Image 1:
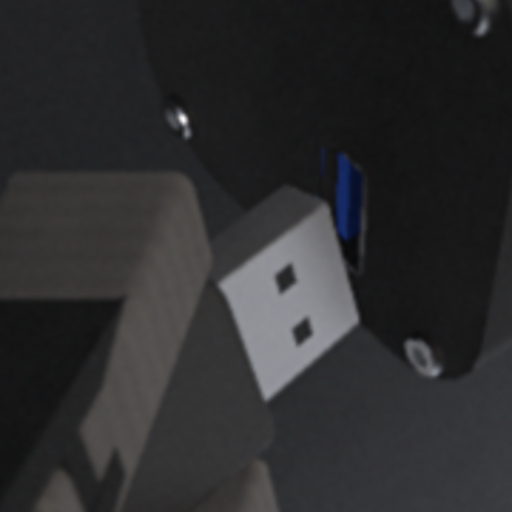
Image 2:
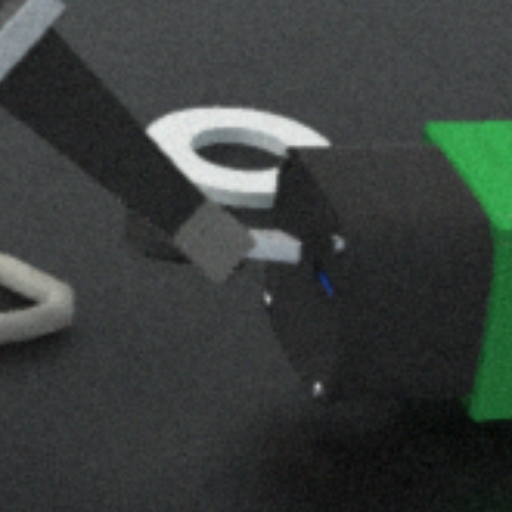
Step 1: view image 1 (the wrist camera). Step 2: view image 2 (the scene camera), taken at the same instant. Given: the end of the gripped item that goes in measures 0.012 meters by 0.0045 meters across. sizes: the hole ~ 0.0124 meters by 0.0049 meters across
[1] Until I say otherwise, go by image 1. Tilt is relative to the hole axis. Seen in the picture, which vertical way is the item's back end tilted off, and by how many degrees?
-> Down, 7°
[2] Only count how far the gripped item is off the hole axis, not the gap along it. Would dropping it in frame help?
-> No
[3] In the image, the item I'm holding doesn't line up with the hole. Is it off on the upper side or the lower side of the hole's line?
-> lower
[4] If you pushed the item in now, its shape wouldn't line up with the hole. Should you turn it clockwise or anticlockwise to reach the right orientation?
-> Turn it clockwise.
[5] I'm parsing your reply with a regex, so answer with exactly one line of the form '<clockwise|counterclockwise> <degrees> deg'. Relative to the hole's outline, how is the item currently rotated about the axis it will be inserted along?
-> counterclockwise 18 deg
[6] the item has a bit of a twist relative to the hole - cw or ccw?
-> ccw
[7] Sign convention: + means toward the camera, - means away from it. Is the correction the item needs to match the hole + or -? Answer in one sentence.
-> The correction is -.
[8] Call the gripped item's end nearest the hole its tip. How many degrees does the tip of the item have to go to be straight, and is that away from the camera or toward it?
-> 4°, toward the camera
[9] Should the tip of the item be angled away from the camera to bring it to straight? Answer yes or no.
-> no
